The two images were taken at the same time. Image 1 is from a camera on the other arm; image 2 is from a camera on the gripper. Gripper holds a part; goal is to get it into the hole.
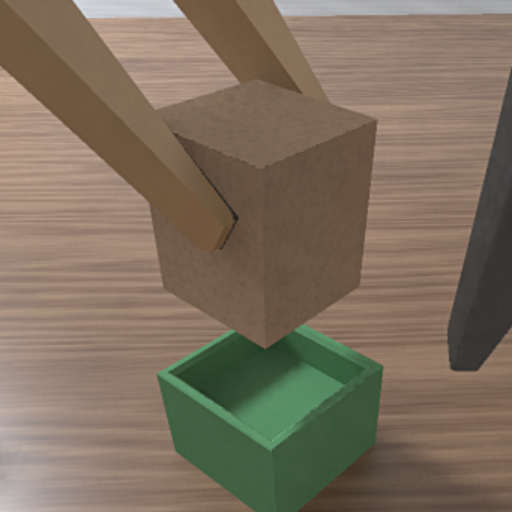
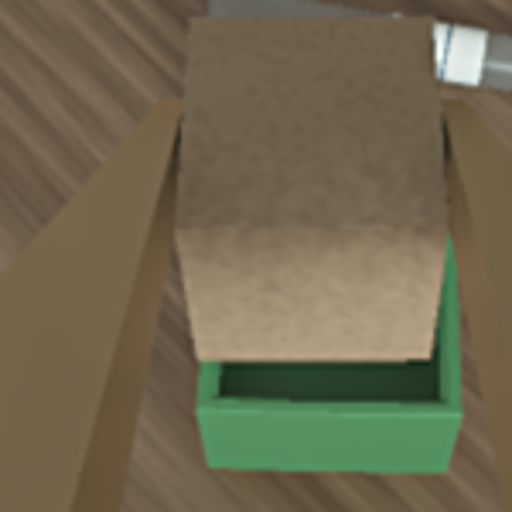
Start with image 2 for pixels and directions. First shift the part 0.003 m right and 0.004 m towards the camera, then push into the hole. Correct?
No. That move goes the wrong way. Tilt the part's rear end 3° towards the camera, pivoting on its bottom. Shift the part 0.003 m right and 0.004 m away from the camera. Then slide it straight in.
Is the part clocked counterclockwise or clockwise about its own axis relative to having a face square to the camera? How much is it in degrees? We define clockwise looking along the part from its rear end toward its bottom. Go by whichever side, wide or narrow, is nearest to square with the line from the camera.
0°
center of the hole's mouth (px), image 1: (270, 368)
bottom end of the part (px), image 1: (262, 288)
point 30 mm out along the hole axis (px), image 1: (263, 263)
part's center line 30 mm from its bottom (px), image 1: (259, 160)
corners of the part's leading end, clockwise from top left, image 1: (163, 289), (260, 239), (359, 286), (265, 349)
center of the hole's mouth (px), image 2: (331, 297)
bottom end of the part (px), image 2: (313, 261)
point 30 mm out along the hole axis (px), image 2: (333, 210)
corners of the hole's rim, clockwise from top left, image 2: (230, 202), (436, 206), (441, 396), (217, 392)
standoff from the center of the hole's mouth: 0.021 m
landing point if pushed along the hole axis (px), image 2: (313, 318)
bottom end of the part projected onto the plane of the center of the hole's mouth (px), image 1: (267, 357)
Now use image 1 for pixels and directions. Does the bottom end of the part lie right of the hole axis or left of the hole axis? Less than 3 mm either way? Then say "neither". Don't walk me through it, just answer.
neither
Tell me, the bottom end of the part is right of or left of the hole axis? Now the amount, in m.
left, 0.001 m
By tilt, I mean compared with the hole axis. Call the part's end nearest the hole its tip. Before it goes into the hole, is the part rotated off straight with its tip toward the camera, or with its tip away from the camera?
It's rotated with its tip away from the camera.
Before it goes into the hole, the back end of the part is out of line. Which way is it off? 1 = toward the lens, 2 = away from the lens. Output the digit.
1
